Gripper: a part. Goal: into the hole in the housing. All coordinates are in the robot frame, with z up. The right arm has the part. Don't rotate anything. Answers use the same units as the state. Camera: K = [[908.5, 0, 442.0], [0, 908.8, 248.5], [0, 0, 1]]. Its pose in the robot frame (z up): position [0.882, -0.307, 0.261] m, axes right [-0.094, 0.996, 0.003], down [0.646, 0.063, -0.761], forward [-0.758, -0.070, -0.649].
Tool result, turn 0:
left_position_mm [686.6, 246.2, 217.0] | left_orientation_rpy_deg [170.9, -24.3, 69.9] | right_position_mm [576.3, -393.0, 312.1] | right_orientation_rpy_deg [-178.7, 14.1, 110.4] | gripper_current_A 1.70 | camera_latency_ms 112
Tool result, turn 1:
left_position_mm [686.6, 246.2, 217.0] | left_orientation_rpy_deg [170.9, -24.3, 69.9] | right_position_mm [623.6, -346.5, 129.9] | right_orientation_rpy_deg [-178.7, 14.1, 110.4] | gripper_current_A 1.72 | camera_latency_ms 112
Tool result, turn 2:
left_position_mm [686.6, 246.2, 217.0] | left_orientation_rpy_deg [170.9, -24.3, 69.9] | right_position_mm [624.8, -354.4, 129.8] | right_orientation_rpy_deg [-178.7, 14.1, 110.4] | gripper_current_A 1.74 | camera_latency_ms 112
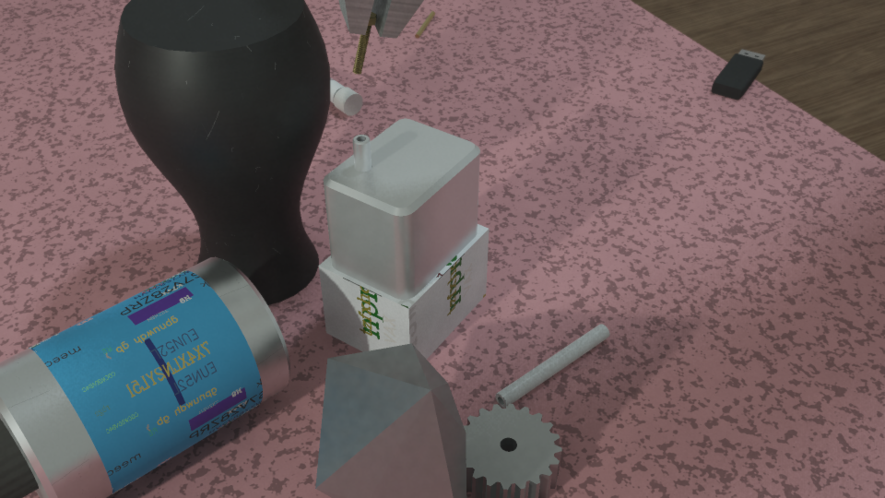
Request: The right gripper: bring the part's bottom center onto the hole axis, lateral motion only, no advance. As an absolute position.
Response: [624.3, -354.5, 129.8]
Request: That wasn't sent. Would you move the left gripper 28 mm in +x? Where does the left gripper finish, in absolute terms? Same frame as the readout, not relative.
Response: [714.6, 246.2, 217.0]
